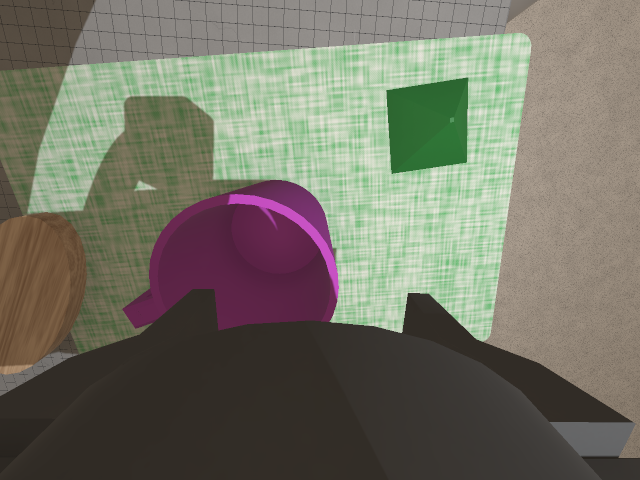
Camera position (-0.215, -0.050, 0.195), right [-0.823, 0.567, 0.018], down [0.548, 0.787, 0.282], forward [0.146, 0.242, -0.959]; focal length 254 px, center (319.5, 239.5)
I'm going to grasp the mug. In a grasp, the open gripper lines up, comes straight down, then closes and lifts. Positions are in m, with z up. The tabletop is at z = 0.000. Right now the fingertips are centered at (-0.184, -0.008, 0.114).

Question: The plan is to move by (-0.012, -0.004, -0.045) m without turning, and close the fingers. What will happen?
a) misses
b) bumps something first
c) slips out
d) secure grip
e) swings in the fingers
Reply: d

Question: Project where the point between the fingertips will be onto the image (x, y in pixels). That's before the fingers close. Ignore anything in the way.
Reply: (327, 249)

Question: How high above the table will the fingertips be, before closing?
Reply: 0.069 m
